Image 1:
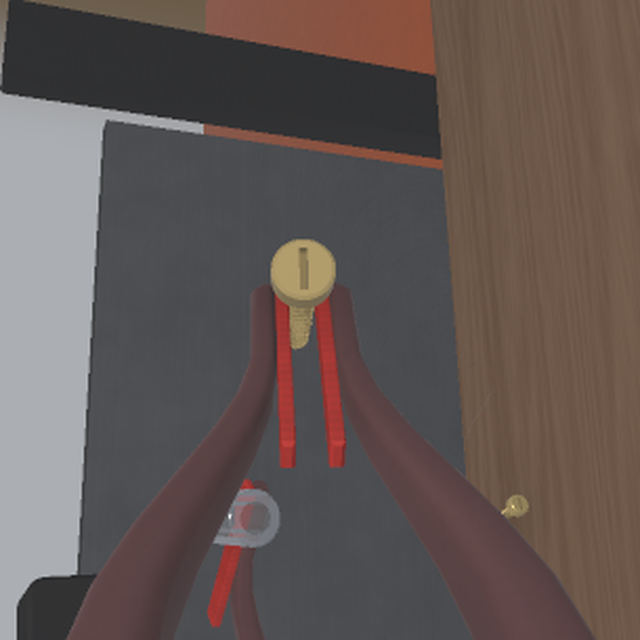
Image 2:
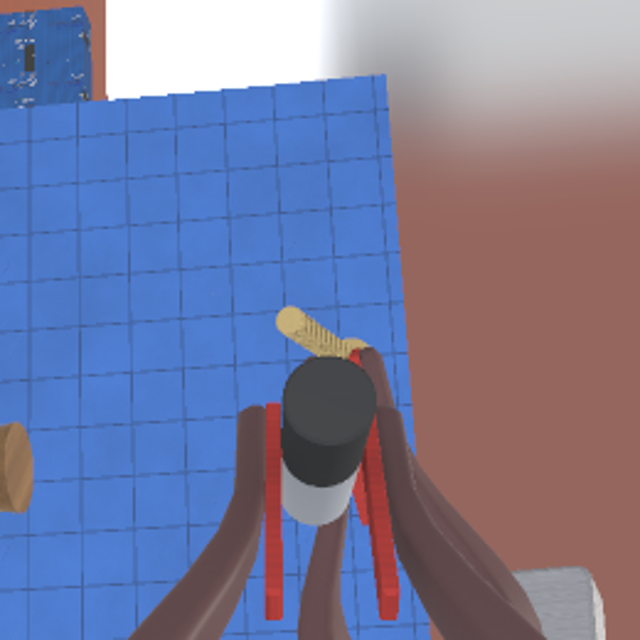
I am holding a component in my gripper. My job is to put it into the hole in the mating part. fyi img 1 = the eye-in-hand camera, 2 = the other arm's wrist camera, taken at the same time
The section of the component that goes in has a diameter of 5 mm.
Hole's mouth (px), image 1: (255, 518)
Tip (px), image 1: (295, 336)
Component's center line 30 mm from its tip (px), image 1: (302, 281)
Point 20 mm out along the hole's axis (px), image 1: (302, 519)
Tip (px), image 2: (288, 319)
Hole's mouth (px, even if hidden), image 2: (314, 491)
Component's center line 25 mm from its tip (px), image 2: (338, 354)
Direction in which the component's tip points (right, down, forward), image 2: [-0.39, -0.18, -0.90]
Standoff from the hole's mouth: 11.5 mm
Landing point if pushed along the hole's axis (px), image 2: (289, 290)
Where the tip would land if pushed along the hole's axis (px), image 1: (270, 346)

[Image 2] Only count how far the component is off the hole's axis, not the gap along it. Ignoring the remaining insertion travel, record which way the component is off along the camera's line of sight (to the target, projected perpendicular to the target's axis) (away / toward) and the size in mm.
Away, 31.6 mm

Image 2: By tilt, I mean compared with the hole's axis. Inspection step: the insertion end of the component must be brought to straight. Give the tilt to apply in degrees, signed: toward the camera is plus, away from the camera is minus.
-9°

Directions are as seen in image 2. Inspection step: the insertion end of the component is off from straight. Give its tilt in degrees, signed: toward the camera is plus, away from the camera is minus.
9°

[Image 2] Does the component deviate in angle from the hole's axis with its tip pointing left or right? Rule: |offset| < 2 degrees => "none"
Left

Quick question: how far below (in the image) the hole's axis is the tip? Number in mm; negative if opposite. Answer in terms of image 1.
-30.9
